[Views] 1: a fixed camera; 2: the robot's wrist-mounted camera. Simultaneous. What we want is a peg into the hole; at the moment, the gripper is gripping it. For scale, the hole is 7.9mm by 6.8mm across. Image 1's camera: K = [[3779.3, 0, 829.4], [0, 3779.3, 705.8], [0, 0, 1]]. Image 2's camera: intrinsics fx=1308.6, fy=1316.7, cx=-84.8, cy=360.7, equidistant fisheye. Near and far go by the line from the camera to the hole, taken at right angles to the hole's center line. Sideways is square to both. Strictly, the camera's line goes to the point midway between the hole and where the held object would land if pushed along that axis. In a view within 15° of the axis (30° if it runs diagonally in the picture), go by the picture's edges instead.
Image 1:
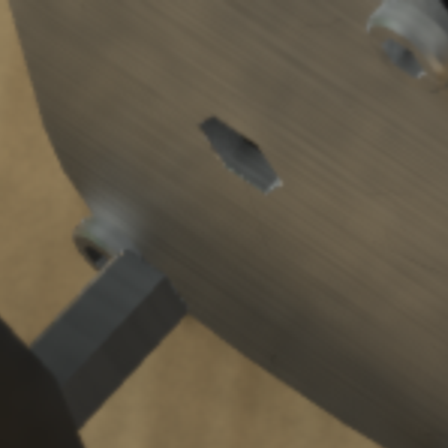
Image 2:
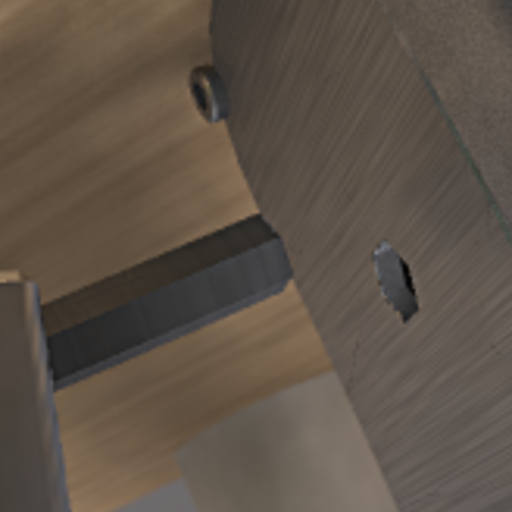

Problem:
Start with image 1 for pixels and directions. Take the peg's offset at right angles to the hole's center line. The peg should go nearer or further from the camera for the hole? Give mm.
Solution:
Nearer, 6 mm.

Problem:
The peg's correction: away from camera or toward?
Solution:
Toward the camera.
